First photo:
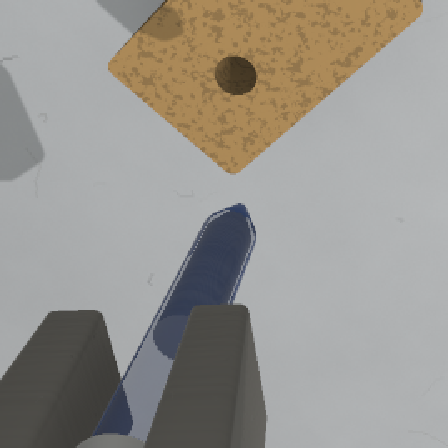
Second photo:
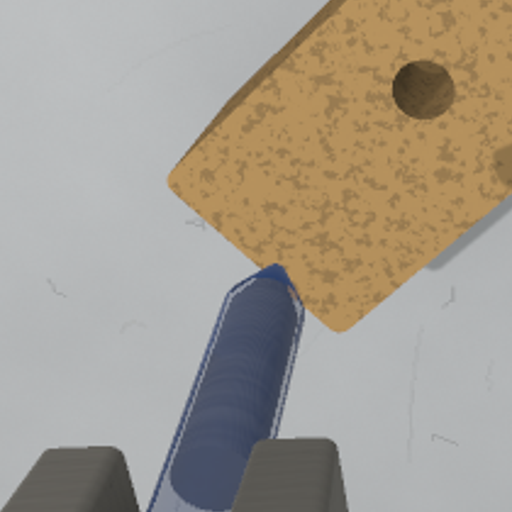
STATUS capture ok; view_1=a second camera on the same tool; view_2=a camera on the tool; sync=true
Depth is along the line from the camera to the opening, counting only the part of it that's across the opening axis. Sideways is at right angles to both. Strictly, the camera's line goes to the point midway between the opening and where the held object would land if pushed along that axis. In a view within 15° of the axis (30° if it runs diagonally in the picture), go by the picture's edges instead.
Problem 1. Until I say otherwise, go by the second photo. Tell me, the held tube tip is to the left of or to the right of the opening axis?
left

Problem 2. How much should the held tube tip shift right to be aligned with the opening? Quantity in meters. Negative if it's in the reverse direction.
0.0109

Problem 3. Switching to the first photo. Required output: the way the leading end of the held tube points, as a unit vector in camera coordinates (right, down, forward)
[0.08, -0.39, 0.92]

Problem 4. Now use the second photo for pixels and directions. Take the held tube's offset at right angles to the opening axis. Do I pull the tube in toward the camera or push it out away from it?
Pull it in toward the camera, 5.8 mm.

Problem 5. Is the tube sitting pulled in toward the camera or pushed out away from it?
Pushed out away from the camera, 5.8 mm.

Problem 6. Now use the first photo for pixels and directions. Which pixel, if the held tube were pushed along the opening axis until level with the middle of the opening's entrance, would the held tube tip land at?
[281, 70]

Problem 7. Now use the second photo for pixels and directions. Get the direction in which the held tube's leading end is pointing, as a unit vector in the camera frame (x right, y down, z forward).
[-0.02, -0.46, 0.89]

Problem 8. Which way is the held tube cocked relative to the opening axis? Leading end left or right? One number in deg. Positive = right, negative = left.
-4.2

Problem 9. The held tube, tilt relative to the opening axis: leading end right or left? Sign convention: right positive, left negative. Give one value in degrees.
-4.2

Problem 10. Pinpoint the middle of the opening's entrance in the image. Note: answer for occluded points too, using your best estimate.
[423, 90]

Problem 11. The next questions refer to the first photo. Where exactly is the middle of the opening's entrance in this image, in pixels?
[235, 75]

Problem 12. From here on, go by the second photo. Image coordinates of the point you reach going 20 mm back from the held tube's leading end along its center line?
[244, 377]

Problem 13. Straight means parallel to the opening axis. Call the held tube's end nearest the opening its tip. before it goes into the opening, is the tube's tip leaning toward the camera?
yes

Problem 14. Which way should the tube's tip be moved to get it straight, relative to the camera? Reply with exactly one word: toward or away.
away

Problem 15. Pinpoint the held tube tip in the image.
[276, 271]

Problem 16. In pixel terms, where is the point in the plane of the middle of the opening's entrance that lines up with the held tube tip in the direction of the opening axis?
[355, 97]

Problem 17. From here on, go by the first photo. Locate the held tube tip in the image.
[240, 209]
